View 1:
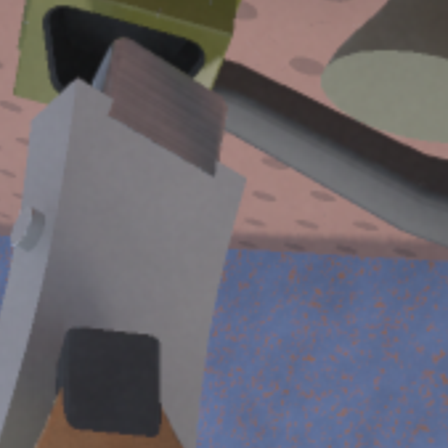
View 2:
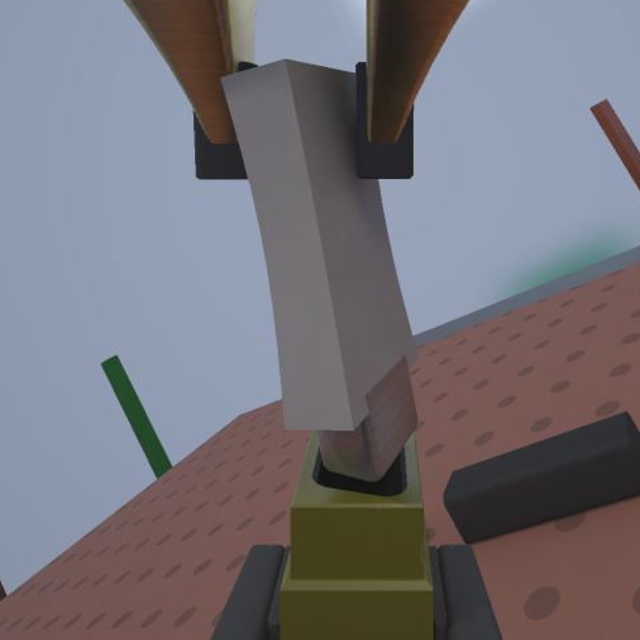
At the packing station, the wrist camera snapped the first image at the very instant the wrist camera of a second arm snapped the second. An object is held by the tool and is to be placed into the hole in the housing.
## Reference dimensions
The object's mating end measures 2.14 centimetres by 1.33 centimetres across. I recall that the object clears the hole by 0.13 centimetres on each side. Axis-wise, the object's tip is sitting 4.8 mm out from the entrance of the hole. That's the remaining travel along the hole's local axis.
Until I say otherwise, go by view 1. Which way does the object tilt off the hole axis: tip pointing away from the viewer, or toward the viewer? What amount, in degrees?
Toward, 10.5°

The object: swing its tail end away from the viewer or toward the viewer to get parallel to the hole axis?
Toward

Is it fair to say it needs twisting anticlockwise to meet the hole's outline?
Yes

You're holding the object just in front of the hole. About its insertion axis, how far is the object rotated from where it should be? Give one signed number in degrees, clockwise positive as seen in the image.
+23.2°

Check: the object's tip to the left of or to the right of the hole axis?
Right

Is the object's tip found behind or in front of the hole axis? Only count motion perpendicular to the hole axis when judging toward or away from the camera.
In front

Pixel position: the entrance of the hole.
(116, 68)

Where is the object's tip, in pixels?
(152, 88)

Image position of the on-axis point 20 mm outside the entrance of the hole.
(99, 157)

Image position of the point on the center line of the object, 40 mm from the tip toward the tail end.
(107, 317)

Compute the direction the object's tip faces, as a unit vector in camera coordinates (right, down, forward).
[0.18, -0.92, 0.35]

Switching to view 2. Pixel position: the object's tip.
(370, 449)

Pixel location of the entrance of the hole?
(360, 459)

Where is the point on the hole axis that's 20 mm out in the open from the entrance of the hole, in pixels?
(360, 358)

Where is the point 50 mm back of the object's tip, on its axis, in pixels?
(321, 188)

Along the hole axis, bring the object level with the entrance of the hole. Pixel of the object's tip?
(370, 475)

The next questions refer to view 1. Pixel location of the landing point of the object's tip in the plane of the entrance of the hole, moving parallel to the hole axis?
(155, 68)

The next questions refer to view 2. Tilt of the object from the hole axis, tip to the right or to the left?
Right

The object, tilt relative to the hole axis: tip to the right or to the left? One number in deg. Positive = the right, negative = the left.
10.5
